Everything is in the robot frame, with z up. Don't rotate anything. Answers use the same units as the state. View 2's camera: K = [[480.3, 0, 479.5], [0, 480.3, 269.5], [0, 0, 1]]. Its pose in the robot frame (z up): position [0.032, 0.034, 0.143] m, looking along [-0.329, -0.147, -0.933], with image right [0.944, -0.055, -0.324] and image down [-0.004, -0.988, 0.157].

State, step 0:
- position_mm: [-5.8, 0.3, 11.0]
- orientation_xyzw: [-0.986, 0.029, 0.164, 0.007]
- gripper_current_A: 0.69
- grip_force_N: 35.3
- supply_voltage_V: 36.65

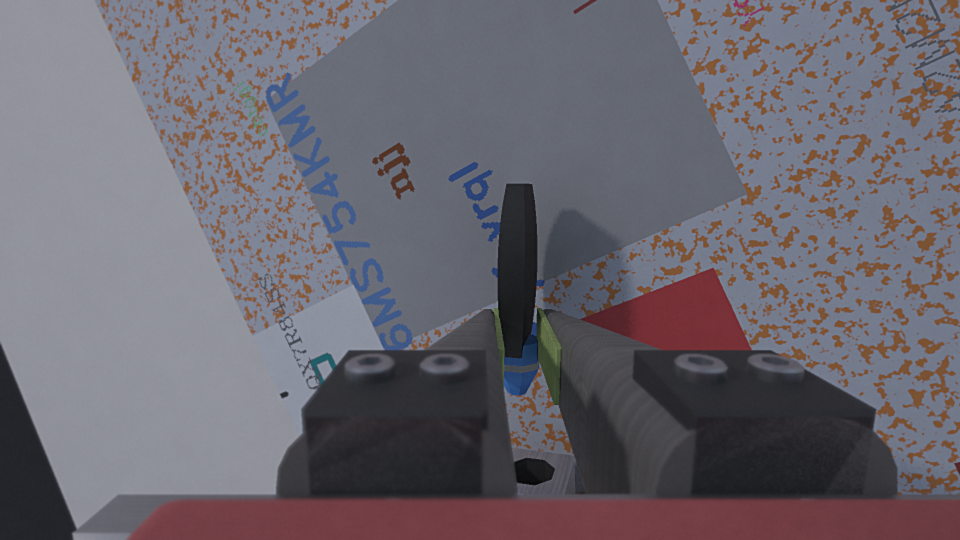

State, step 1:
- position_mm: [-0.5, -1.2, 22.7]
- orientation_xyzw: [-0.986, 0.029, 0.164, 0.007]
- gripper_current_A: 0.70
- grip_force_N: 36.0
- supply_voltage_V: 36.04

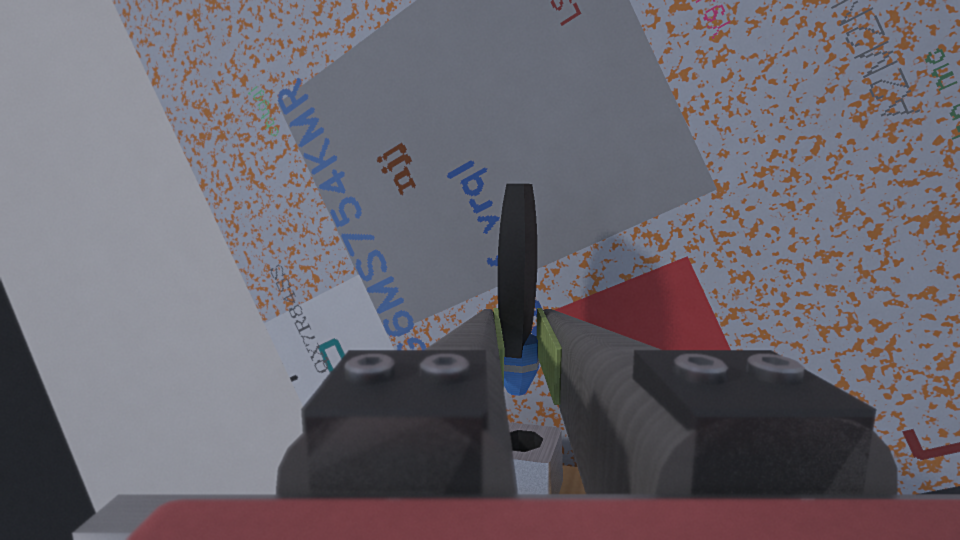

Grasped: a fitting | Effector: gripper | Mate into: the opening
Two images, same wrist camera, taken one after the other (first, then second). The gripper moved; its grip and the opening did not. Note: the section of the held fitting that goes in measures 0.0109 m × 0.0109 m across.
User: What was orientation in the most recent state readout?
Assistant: [-0.986, 0.029, 0.164, 0.007]

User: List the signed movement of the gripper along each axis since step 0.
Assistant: [5.3, -1.5, 11.7]
